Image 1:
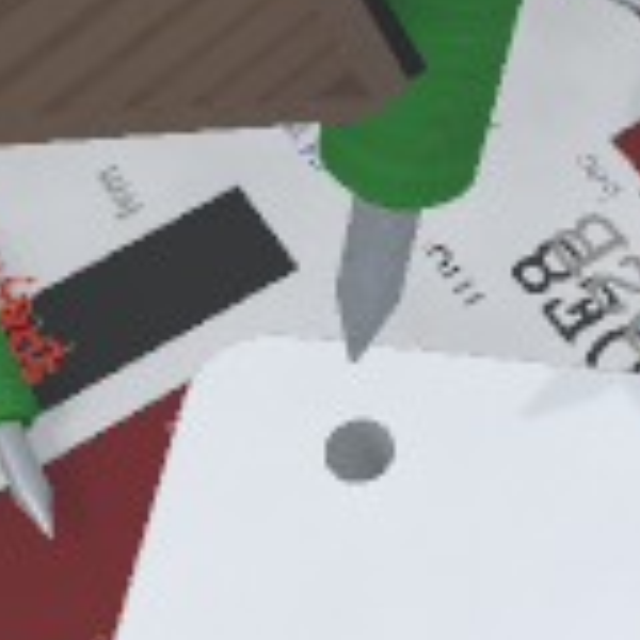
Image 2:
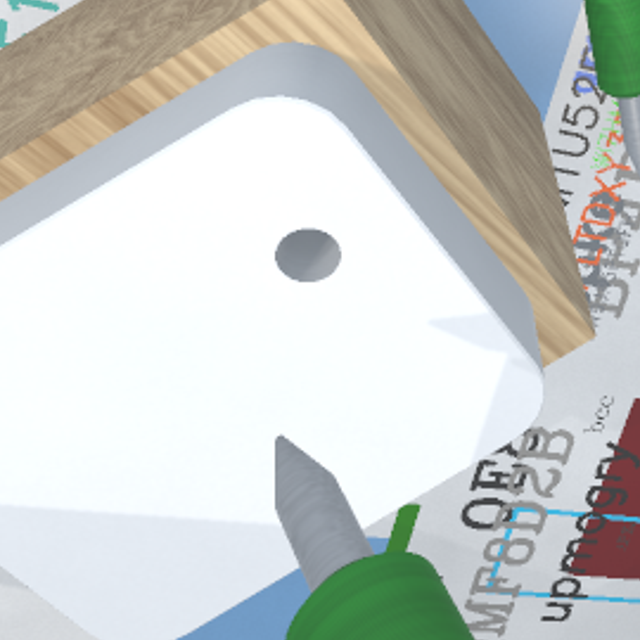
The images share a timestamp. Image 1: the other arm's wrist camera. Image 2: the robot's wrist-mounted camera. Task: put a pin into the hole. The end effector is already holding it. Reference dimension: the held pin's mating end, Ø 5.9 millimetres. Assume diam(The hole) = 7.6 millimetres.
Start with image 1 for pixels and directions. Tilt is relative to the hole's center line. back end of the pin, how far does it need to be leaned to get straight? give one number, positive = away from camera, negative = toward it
-12°
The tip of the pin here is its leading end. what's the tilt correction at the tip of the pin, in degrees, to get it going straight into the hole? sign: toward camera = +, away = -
-12°
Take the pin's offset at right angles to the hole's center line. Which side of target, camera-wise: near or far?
Near.
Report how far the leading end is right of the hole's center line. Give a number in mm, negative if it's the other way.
1.8
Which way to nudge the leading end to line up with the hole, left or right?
Left
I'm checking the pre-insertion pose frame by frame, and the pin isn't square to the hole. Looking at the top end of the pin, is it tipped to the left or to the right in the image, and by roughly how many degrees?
To the right, about 18°
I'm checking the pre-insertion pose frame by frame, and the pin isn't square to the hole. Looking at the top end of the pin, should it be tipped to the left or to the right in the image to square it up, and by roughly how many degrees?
To the left, about 18°
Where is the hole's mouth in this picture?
(359, 450)
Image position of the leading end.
(353, 358)
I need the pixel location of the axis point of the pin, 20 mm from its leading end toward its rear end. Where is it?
(389, 196)
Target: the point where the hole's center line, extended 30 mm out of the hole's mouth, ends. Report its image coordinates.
(320, 311)
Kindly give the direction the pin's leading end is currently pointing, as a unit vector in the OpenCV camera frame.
[-0.27, 0.72, 0.64]
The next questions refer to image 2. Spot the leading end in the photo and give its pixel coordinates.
(279, 439)
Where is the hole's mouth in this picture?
(308, 255)
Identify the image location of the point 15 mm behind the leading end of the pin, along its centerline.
(327, 540)
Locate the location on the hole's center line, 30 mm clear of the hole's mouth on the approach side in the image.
(282, 421)
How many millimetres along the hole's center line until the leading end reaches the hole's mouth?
27.2 mm
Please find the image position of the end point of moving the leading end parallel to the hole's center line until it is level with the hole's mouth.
(303, 287)
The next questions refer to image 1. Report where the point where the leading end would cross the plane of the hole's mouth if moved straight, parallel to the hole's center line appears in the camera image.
(384, 479)
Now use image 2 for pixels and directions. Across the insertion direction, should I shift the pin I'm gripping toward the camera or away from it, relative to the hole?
I should shift it toward the camera.
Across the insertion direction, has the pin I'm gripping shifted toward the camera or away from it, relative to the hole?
It has shifted away from the camera.
